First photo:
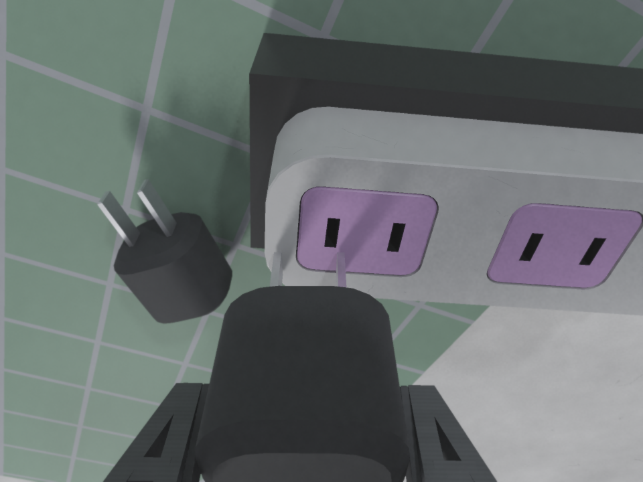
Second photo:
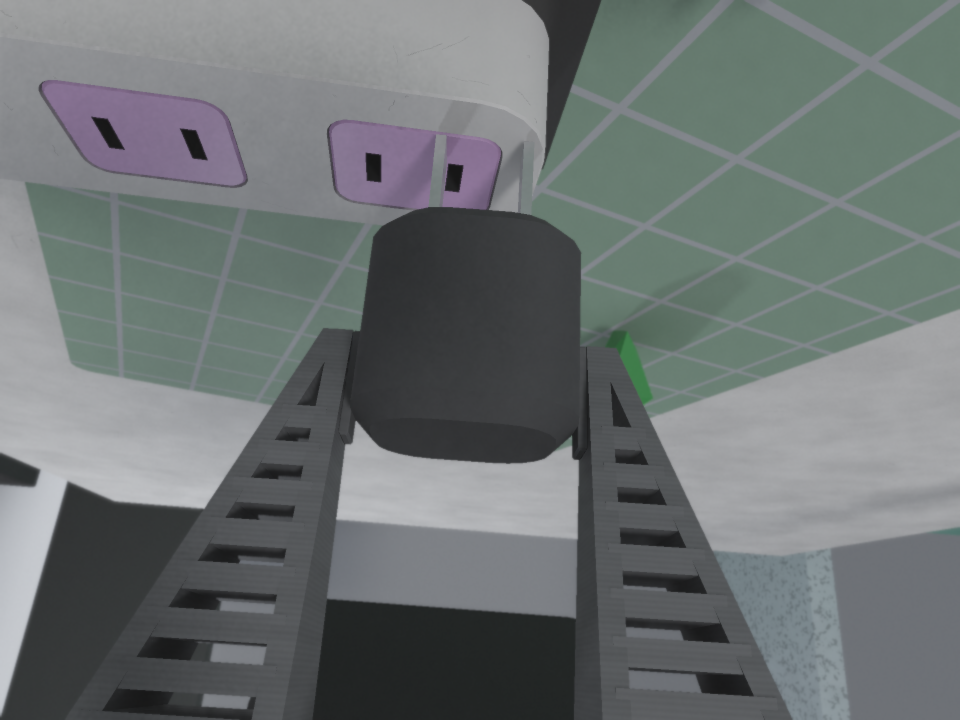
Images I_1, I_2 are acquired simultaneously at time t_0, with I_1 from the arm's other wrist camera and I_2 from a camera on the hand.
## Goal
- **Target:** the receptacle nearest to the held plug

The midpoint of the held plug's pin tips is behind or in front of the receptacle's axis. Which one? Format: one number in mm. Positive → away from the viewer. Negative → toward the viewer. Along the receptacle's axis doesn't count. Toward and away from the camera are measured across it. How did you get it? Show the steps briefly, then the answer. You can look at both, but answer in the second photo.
The second photo: leading end at (484, 150), receptacle at (414, 173)
The first photo: leading end at (309, 262), receptacle at (364, 235)
Let g be the gap along the axis, d the offset away from the second photo's camera, and s the offset to the right in the second photo
s ≈ 10.4 mm
In the second photo it looks -4.8 mm out along the axis: 0.81 g + 0.59 d - 0.03 s = -4.8
In the first photo it looks 4.2 mm out along the axis: 0.62 g - 0.76 d - 0.17 s = 4.2
Solving: g = 0.1 mm, d = -7.8 mm
Final answer: -7.8
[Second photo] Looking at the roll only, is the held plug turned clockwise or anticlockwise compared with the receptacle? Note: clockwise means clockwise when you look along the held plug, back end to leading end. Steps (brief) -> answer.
Across its leading end, its midline runs from (436, 146) to (532, 153)
Matched to the receptacle, that would run from (436, 143) to (531, 156)
So it's rolled about 5° anticlockwise
Final answer: anticlockwise
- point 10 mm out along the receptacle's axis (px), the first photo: (368, 269)
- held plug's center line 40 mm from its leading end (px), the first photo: (303, 454)
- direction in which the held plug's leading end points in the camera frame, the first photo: [0.00, -0.63, 0.78]
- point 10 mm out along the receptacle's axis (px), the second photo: (407, 227)
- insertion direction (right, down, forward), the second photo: [0.07, -0.93, 0.36]
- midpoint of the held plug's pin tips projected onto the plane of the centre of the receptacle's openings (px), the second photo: (484, 149)
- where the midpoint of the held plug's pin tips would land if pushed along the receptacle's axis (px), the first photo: (309, 262)
